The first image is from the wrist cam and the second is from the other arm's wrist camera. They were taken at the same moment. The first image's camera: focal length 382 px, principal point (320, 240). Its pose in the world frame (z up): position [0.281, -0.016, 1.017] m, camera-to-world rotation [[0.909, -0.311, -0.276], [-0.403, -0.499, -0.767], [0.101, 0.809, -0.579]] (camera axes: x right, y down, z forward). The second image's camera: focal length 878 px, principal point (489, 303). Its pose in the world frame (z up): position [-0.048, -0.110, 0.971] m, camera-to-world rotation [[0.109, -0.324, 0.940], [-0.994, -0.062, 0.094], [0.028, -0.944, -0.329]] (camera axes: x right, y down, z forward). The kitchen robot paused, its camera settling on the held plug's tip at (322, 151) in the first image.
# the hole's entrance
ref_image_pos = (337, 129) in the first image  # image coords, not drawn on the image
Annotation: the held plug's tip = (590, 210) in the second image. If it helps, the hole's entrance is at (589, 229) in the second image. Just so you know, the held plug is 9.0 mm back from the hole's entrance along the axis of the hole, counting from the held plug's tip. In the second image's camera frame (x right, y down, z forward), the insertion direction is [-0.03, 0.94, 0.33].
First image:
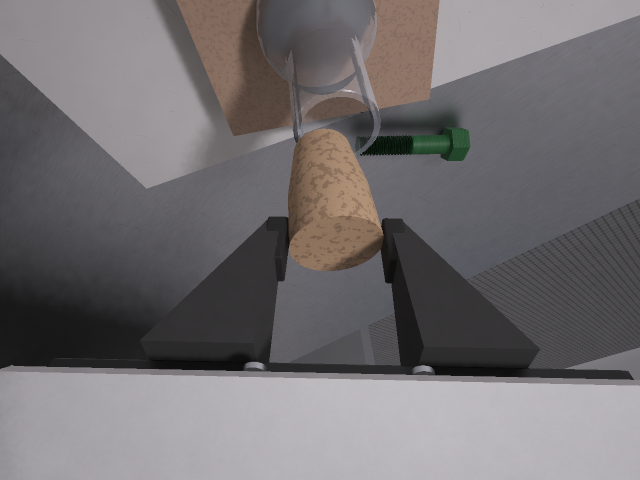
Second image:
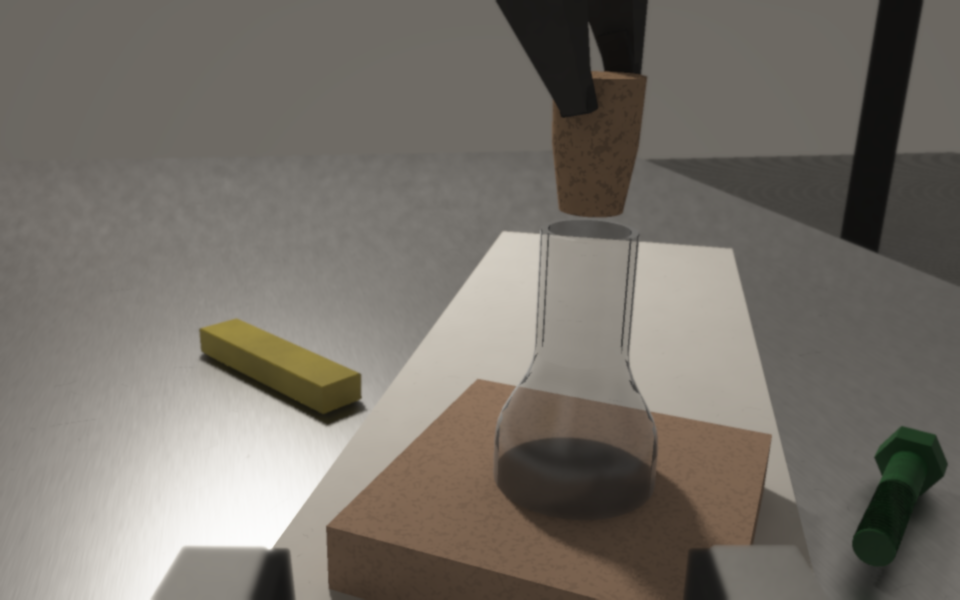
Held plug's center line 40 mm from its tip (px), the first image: (334, 232)
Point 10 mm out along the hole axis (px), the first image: (340, 146)
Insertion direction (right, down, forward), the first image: [-0.10, -0.81, 0.58]
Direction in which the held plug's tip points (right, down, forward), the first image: [-0.10, -0.81, 0.58]
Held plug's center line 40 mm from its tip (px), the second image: (598, 91)
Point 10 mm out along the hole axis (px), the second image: (591, 202)
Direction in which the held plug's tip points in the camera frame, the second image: [-0.03, 0.94, 0.33]
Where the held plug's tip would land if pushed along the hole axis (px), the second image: (589, 235)
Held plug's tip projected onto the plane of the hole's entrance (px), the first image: (319, 136)
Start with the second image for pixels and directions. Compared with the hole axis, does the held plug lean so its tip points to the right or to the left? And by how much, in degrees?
0 degrees
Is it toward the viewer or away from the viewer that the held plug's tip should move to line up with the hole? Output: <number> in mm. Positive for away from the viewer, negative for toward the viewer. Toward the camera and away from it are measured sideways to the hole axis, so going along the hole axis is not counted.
+8
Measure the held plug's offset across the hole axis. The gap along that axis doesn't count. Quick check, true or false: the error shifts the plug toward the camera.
True
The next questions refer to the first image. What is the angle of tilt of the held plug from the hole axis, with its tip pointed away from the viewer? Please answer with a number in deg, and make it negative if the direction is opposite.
0
